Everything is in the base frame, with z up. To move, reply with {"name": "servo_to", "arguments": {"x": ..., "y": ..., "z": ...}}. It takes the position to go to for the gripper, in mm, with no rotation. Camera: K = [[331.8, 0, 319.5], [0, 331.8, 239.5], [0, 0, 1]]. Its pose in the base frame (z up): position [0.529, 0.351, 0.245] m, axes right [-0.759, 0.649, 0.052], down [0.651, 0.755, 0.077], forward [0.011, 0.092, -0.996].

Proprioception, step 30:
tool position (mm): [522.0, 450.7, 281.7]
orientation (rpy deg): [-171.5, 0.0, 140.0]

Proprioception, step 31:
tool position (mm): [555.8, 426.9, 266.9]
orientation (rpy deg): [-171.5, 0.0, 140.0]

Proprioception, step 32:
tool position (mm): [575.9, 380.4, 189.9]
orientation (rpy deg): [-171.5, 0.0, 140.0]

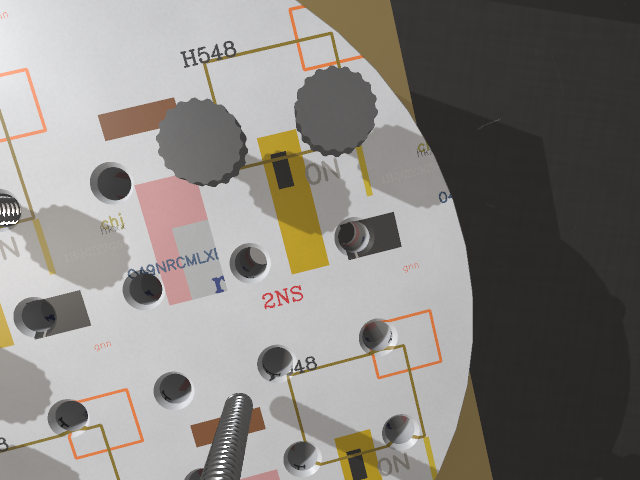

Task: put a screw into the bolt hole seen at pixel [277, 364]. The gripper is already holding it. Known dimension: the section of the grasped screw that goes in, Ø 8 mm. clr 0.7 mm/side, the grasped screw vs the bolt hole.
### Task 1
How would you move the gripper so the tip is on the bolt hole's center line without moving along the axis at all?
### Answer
{"name": "servo_to", "arguments": {"x": 563.2, "y": 381.0, "z": 189.9}}
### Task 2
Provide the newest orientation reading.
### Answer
[-171.5, 0.0, 140.0]
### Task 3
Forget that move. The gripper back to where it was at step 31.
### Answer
{"name": "servo_to", "arguments": {"x": 555.8, "y": 426.9, "z": 266.9}}
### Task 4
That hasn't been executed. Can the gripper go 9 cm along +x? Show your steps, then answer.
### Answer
Now at [575.9, 380.4, 189.9]
Move by [90.0, 0.0, 0.0]
x: 575.9 + 90.0 = 665.9
y: 380.4 + 0.0 = 380.4
z: 189.9 + 0.0 = 189.9
Answer: {"name": "servo_to", "arguments": {"x": 665.9, "y": 380.4, "z": 189.9}}
